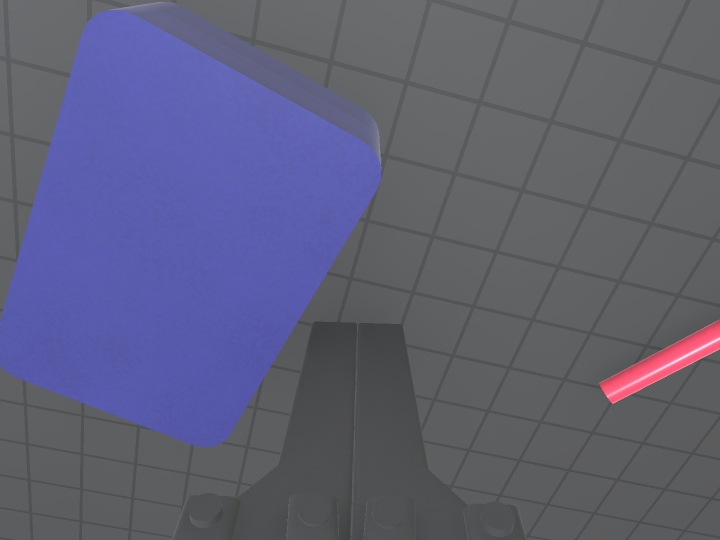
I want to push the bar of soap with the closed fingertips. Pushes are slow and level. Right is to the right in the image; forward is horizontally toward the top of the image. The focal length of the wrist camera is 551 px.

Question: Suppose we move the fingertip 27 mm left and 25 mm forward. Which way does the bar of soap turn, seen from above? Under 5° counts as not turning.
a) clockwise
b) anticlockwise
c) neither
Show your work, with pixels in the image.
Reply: The push goes from [356, 365] to [228, 269].
In the image, it goes mostly left.
The center of mass is at [187, 246]. Projected to the push's height, it's at [192, 239].
The push's line passes through the center of mass.
Pushing left, through the center of mass, slides it with almost no turn.
Answer: c

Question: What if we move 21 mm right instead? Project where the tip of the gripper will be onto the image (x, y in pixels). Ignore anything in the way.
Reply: [447, 365]

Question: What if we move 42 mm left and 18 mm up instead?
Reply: [147, 420]
